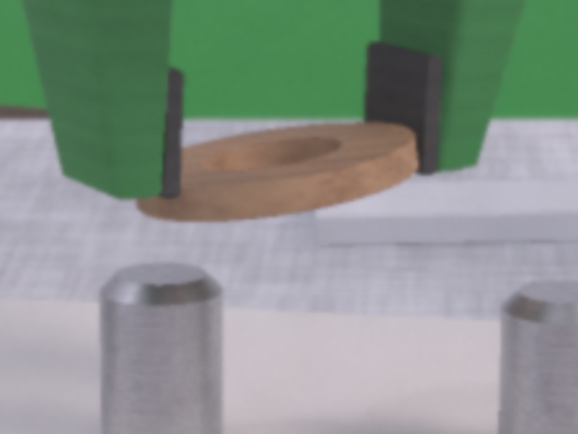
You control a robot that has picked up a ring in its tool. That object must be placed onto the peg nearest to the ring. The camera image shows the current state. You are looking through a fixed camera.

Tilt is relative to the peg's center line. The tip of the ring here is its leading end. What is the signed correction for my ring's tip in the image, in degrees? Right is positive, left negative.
-8°
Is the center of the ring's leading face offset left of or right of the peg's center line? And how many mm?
14 mm right
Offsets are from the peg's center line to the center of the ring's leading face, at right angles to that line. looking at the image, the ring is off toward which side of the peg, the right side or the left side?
the right side
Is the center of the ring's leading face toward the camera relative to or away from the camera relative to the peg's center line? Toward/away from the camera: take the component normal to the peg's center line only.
away
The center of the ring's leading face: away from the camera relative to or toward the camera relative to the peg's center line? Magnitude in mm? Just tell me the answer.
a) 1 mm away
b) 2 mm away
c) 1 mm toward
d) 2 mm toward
b
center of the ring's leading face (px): (277, 186)
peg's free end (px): (161, 273)
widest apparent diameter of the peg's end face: 90 px
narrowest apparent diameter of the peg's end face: 22 px
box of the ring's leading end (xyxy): [137, 153, 418, 223]
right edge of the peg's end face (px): (206, 273)
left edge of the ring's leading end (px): (136, 207)
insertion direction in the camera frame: [0.00, 0.98, 0.19]
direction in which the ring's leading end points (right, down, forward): [0.14, 0.97, 0.19]
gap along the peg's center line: 10 mm
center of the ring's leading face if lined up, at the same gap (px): (160, 190)
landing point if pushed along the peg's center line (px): (277, 268)
